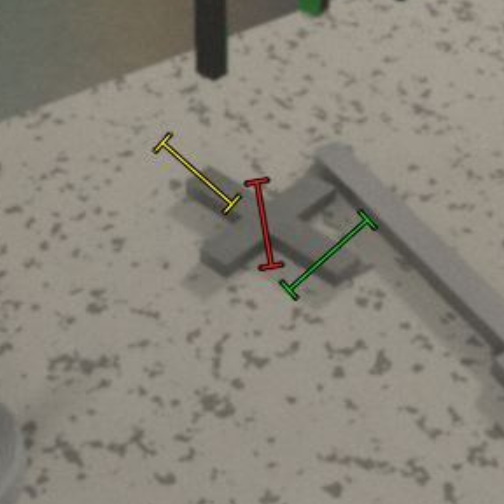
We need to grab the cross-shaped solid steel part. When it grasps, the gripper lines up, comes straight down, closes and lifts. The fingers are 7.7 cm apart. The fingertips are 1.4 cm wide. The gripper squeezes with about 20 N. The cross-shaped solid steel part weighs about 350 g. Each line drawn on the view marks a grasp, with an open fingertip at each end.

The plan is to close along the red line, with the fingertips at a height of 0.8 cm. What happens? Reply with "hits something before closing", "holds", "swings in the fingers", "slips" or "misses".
holds
